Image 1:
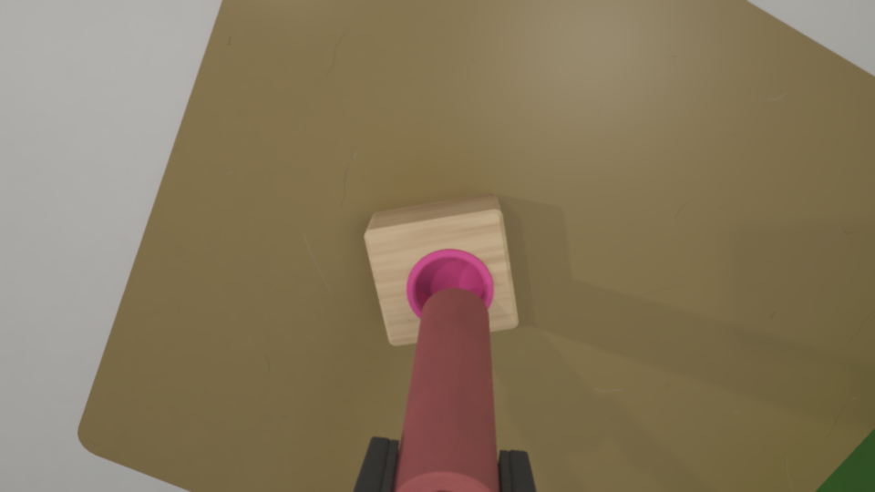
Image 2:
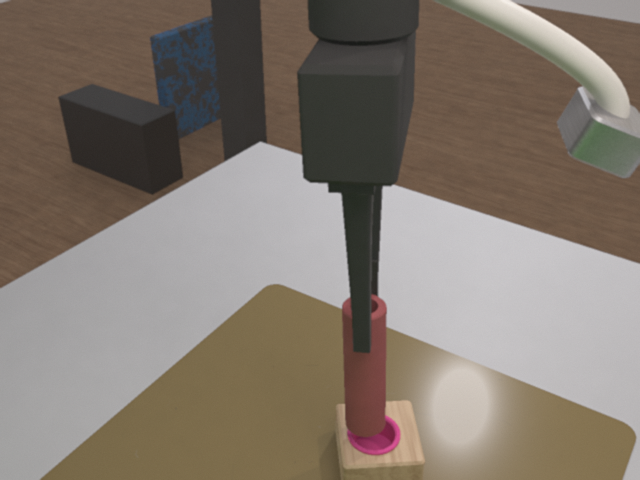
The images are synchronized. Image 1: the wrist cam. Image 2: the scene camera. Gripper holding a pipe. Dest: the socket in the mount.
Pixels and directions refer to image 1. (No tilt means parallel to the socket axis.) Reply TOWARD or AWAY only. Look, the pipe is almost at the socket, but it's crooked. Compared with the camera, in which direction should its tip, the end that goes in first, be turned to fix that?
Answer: AWAY
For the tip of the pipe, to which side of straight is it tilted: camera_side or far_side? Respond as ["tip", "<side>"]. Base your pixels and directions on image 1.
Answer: ["tip", "camera_side"]
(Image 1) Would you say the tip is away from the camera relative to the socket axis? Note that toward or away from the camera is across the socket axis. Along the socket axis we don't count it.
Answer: Yes
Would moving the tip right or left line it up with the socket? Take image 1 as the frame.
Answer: Left
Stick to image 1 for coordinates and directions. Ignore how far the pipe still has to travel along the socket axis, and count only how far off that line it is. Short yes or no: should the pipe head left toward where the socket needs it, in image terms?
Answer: Yes
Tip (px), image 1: [455, 318]
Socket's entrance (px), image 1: [449, 291]
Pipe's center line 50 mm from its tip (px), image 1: [451, 396]
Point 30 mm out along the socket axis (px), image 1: [450, 325]
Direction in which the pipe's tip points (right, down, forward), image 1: [0.05, -0.38, 0.92]
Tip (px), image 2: [365, 421]
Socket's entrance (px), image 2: [373, 432]
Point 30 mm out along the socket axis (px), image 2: [375, 401]
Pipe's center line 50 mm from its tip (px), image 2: [364, 365]
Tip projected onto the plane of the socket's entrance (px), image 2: [364, 433]
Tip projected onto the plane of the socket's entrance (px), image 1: [454, 304]
